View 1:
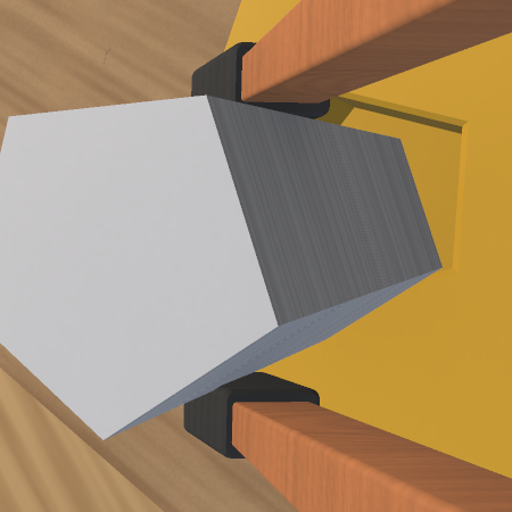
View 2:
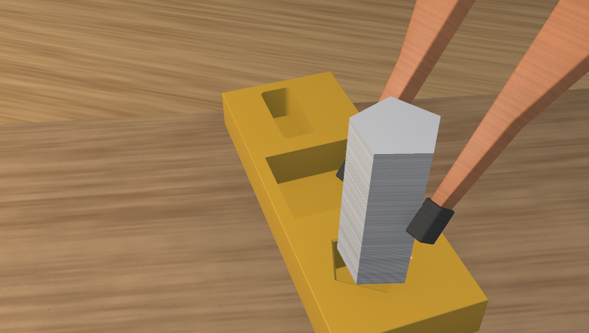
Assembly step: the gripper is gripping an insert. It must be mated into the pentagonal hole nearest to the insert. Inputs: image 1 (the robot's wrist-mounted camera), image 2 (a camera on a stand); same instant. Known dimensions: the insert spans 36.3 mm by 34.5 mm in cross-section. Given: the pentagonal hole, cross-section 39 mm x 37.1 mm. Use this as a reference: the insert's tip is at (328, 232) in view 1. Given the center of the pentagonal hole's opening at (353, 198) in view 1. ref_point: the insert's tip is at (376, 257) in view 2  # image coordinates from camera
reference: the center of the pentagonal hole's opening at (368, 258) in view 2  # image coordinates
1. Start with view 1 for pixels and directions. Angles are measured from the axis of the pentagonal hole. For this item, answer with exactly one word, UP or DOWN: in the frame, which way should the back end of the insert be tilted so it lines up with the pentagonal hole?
UP

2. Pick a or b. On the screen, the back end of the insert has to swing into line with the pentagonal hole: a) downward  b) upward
b

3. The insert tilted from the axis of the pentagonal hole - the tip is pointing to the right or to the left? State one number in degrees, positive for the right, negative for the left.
+1

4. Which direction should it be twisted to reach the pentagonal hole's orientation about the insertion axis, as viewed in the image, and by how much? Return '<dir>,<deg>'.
clockwise,19

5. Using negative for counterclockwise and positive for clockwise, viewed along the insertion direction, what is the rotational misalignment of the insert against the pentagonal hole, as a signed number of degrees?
-19°

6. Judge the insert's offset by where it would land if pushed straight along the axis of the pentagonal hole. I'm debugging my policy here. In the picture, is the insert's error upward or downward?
Downward

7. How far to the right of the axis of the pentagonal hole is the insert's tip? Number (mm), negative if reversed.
-1.9

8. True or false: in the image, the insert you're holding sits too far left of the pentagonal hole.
True
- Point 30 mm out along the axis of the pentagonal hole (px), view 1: (304, 191)
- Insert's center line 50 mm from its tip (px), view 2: (388, 183)
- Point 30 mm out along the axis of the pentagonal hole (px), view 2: (373, 216)
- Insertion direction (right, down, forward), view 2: [0.00, 0.74, 0.67]
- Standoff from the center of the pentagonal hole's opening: 8.4 mm
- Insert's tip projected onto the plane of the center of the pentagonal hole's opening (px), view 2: (374, 268)
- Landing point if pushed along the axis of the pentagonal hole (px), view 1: (340, 232)

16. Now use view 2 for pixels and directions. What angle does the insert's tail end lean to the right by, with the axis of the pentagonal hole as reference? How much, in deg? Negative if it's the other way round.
+1

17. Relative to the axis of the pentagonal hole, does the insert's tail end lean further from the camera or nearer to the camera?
Nearer
